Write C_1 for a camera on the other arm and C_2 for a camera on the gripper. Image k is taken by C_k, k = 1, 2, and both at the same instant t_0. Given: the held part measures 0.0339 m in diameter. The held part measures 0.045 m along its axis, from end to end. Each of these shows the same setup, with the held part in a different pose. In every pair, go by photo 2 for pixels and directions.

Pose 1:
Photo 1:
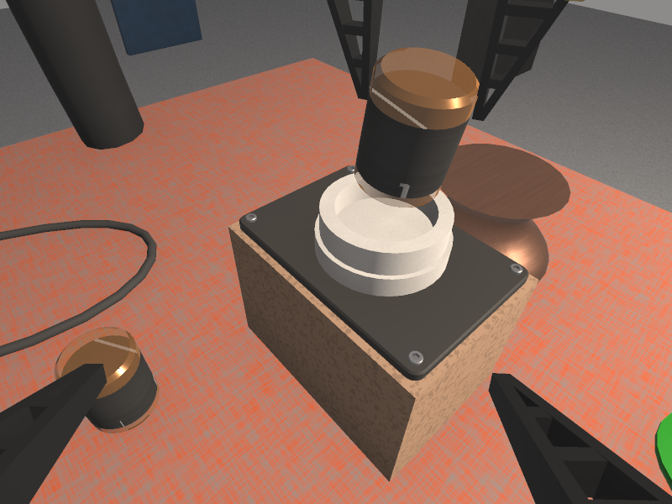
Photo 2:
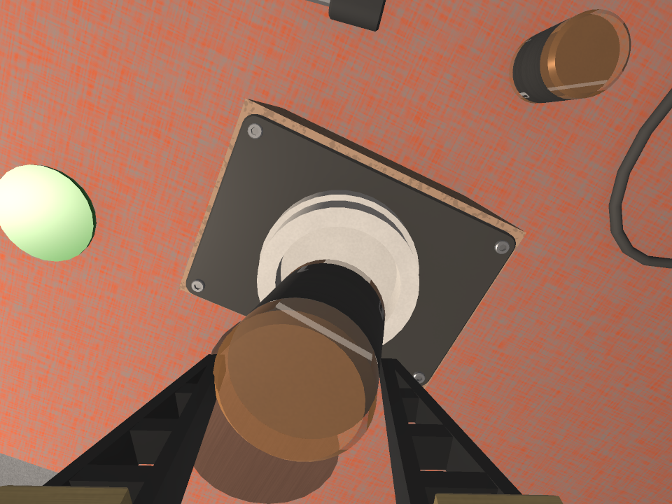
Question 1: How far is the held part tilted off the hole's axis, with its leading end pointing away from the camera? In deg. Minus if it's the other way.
5
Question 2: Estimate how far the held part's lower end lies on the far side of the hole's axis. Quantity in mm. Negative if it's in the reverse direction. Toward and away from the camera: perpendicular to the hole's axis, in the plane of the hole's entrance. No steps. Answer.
2.7
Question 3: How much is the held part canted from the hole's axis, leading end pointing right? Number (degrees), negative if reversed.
8
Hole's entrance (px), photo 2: x=337, y=287
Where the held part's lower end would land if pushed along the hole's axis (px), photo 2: x=331, y=294

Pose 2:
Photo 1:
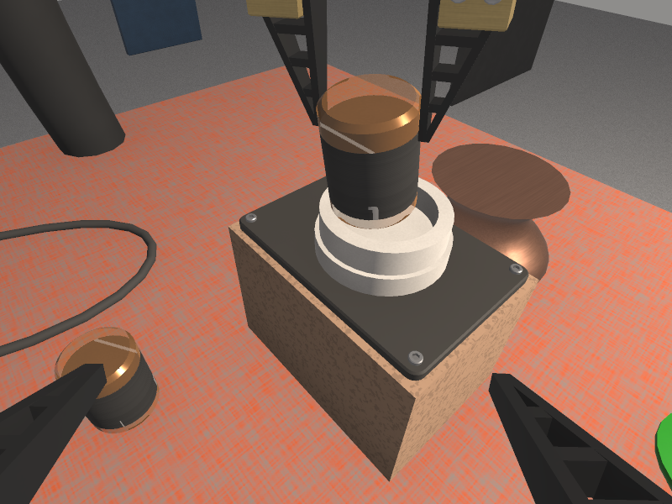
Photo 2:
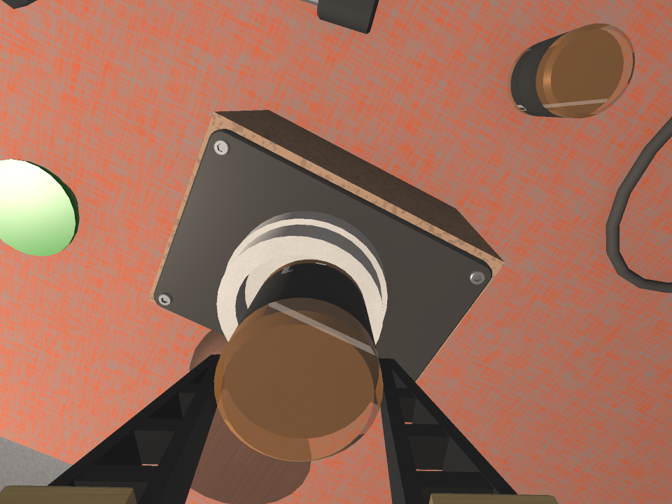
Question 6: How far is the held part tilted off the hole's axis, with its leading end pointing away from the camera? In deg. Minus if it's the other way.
9
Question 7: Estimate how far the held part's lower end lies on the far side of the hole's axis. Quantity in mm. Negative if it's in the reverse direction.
-5.6
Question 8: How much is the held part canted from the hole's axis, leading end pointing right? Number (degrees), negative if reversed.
-2
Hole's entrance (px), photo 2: x=299, y=315
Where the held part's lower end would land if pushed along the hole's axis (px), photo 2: x=312, y=303

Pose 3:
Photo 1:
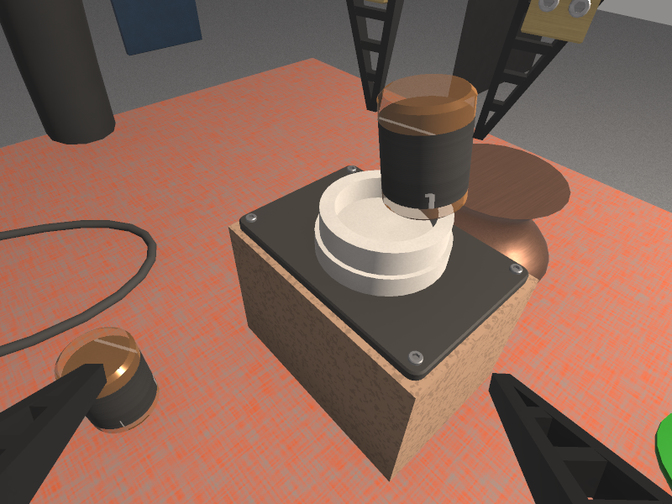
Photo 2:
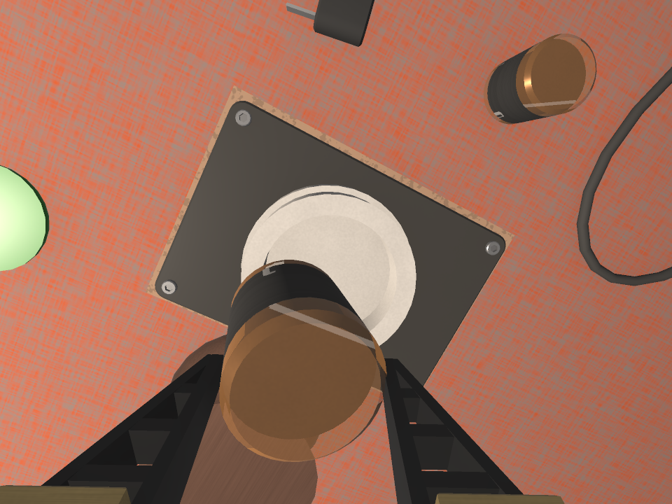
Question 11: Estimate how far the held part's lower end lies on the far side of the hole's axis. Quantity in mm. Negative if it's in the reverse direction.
8.6
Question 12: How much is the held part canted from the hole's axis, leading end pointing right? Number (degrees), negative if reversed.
-9
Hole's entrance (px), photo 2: x=329, y=282
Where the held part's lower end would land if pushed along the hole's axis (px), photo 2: x=287, y=308
